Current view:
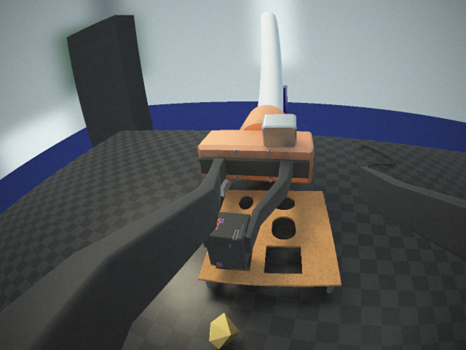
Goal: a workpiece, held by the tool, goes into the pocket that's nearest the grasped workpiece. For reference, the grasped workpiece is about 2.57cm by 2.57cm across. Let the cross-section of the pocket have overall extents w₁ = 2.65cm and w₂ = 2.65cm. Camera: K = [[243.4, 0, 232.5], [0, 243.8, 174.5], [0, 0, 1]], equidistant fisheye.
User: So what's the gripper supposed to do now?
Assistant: Turn the workpiece 4° anticlockwise, as seen from its upper end. Move the workpiece 2.0 mm to the right and 5.9 mm further from the camera. Then guide it straight in.
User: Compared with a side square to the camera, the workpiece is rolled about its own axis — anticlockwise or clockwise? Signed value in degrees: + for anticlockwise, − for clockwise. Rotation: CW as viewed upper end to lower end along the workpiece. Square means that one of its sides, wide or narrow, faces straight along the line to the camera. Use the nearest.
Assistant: -20
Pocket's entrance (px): x=235, y=257
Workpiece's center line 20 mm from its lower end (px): x=229, y=236
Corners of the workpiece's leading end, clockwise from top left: x=221, y=241, x=251, y=245, x=244, y=269, x=211, y=265
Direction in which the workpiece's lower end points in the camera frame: [0.09, 0.86, 0.50]
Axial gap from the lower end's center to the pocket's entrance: 9.3 mm
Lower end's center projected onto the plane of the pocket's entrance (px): x=233, y=262
